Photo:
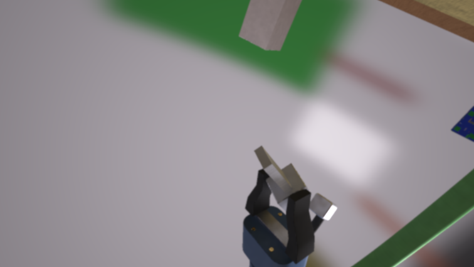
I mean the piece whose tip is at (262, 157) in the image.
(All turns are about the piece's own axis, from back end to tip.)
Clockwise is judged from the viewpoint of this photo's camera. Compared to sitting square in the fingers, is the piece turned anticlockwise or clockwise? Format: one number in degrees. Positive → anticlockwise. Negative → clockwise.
-18
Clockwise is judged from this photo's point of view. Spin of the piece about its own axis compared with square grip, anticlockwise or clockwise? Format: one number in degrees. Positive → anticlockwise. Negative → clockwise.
-18
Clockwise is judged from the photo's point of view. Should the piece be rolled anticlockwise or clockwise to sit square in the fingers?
anticlockwise
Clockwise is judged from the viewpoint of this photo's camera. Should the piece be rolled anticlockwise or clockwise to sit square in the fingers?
anticlockwise
